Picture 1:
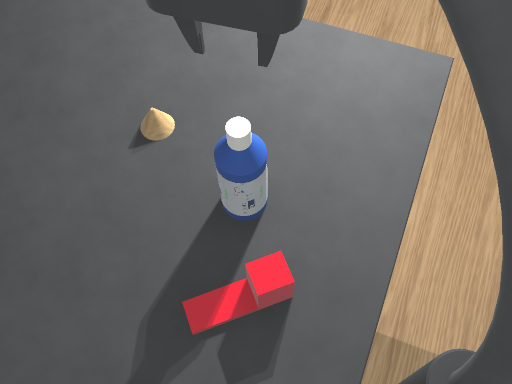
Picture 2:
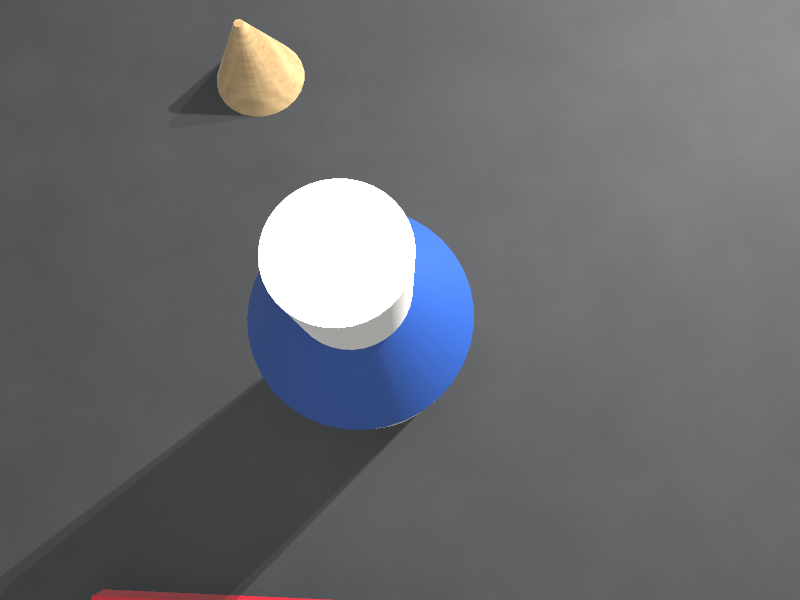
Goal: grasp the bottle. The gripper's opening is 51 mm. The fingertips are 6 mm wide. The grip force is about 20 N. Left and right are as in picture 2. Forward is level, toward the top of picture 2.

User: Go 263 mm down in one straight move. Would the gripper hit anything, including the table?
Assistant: Yes.
